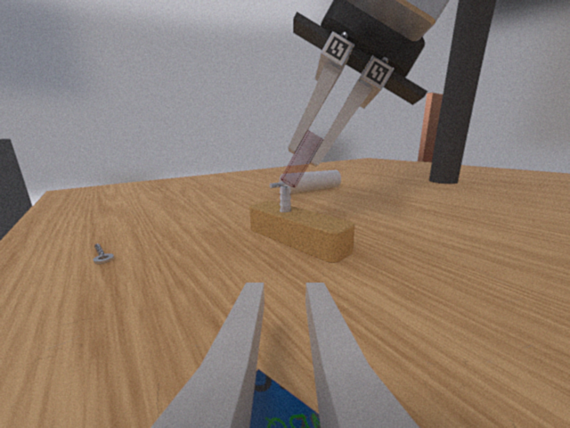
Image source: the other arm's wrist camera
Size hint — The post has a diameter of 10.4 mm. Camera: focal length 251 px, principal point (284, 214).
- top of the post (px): (285, 186)
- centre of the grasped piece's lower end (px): (288, 183)
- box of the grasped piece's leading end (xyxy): [280, 178, 295, 187]
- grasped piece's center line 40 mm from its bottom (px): (313, 139)
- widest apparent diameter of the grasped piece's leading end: 18 px
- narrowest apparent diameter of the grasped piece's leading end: 3 px
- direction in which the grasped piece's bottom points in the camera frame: [-0.48, 0.82, 0.30]
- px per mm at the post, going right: 1.2
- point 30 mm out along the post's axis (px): (284, 151)
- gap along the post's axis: 5.1 mm
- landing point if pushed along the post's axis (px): (288, 189)
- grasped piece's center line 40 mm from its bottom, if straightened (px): (287, 132)

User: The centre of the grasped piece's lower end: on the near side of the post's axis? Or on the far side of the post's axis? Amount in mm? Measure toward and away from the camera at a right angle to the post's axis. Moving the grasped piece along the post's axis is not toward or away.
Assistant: Hard to tell from this view: probably between 16.0 mm to the near side and 3.0 mm to the far side. A closer look or another angle would help.

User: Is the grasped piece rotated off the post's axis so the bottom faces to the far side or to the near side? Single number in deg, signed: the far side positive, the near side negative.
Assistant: 2.4

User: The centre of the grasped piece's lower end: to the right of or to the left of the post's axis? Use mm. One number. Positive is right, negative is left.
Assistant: 2.4

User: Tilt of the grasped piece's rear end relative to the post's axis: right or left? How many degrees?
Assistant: right, 29.8°

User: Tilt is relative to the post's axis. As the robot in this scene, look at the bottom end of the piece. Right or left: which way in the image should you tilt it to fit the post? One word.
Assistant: right
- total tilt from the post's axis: 29.9°
